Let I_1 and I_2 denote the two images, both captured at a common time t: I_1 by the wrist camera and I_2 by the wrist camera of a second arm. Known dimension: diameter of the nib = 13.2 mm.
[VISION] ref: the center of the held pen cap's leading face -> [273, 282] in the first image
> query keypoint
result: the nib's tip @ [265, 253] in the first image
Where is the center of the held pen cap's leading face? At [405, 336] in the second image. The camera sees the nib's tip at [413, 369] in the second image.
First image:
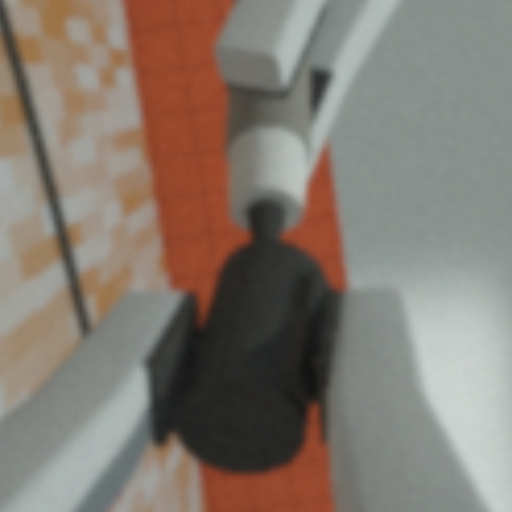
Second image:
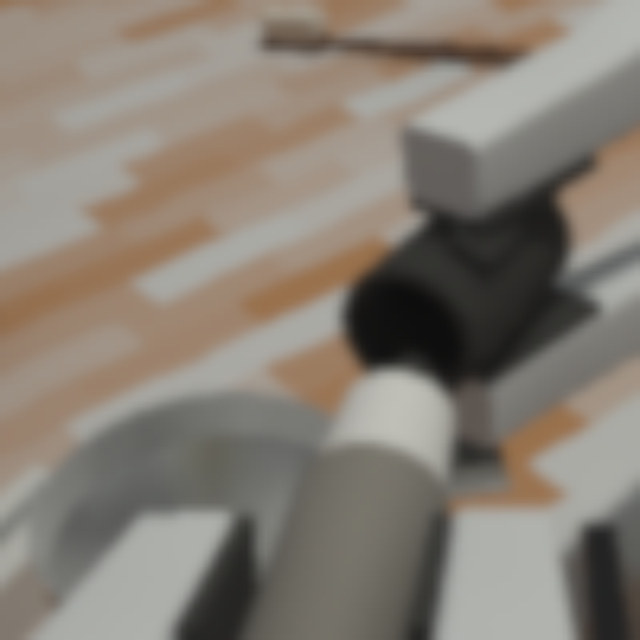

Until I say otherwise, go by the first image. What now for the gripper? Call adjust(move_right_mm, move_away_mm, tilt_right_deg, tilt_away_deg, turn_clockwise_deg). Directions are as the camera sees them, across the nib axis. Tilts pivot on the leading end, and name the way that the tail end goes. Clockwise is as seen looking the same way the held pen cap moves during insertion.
adjust(-1.4, -1.3, 8, 16, 0)
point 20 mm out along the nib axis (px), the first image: [262, 366]
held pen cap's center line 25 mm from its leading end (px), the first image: [246, 402]
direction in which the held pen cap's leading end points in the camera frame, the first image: [0.02, -0.52, 0.85]
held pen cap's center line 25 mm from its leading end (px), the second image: [497, 247]
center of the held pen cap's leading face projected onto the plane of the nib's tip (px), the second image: [398, 360]
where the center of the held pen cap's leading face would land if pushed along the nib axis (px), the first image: [274, 258]
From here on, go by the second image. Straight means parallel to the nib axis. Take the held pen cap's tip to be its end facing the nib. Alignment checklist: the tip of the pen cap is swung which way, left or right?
left
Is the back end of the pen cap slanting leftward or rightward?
It slants rightward.
